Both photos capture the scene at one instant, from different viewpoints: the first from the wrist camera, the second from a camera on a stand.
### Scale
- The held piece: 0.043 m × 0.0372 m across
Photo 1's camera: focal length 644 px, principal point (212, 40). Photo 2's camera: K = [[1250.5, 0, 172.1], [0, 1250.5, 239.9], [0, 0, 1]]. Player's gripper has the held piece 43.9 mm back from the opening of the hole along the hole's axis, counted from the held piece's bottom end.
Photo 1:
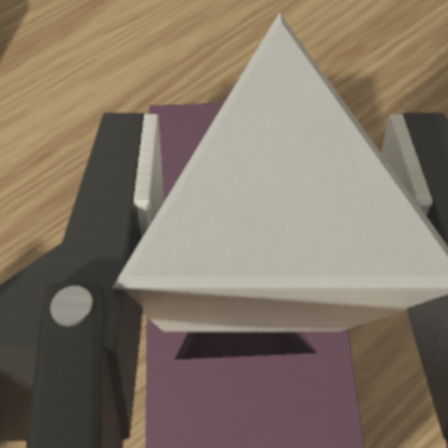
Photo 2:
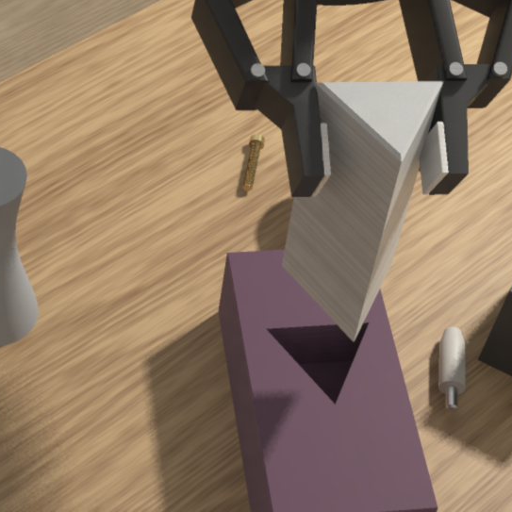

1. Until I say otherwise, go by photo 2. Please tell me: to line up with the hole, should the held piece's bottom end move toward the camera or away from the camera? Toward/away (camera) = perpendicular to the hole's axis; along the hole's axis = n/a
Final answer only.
Away
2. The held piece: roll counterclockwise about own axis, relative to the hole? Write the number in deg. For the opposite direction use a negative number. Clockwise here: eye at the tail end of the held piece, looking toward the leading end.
-2
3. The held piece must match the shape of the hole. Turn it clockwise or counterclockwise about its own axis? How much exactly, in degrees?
Counterclockwise, 2°
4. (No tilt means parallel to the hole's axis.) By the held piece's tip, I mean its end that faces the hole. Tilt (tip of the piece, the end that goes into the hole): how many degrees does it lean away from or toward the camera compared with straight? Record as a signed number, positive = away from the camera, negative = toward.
-3°
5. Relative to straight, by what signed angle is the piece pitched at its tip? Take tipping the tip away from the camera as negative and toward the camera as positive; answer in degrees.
+3°
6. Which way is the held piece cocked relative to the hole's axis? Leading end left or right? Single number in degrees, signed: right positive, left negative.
1
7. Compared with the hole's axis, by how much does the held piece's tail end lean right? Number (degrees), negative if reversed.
-1
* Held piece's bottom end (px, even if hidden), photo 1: (250, 278)
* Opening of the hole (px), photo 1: (243, 311)
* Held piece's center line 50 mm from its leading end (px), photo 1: (264, 243)
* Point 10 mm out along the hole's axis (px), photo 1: (244, 307)
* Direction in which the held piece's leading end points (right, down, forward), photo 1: [0.00, 0.46, 0.89]
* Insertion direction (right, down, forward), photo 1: [0.00, 0.51, 0.86]
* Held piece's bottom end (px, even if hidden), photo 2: (341, 291)
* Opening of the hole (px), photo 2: (323, 351)
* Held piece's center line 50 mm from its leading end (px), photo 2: (364, 200)
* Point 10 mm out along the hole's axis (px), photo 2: (327, 337)
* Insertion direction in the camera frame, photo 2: [-0.06, 0.62, 0.78]
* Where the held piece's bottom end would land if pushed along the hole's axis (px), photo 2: (324, 355)
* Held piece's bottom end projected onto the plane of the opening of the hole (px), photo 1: (243, 305)
